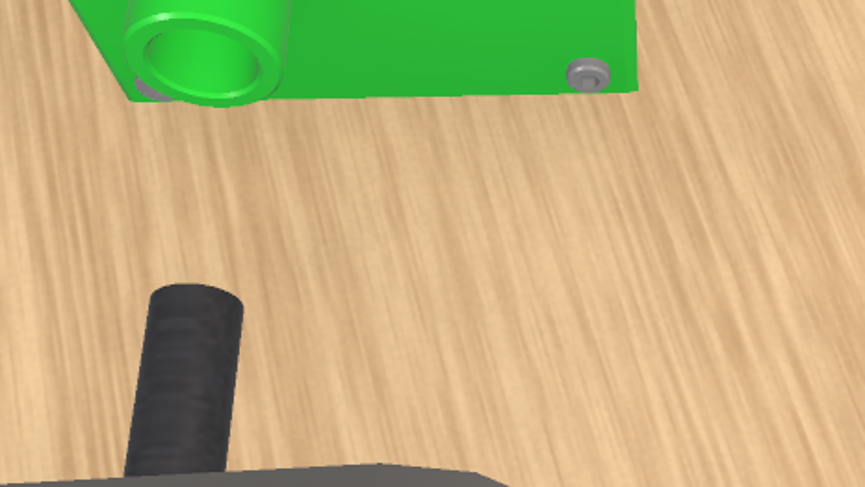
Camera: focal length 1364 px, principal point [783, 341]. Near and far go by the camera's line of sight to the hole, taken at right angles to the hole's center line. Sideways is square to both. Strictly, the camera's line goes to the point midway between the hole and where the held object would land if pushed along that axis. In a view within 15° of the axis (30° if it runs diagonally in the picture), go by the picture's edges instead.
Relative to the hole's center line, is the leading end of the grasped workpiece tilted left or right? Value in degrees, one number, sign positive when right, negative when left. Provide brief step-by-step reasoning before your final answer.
Leading end at [197, 304]
10 mm back along its center line: [184, 402]
If it were straight, that would be at [184, 402]
The difference has a component of 0.2 px right
At about 12.08 px/mm, that's 0.2 / 12.08 = 0.0 mm
Its rear end leans asin(0.0 / 10) = 0° that way
=> 0
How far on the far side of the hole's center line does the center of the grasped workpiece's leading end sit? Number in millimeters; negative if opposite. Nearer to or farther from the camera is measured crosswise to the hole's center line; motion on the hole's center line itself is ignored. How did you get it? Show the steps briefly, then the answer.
Leading end at [197, 304], hole at [203, 65]
Gap along the axis ≈ 22.3 mm
Pushed straight in, it lands at [223, 108]
Its miss has a component of 39.4 px farther from the camera
Scale that way ≈ 5.94 px/mm
Offset = 39.4 / 5.94 = 6.6 mm
=> 6.6
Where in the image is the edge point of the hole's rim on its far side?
[199, 94]
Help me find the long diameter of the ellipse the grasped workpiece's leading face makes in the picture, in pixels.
95 px
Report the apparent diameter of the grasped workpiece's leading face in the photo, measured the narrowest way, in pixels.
40 px
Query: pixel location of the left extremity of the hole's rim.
[147, 54]
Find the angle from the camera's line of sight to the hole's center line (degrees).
54°
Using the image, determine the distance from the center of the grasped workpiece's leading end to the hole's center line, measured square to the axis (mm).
7.0 mm
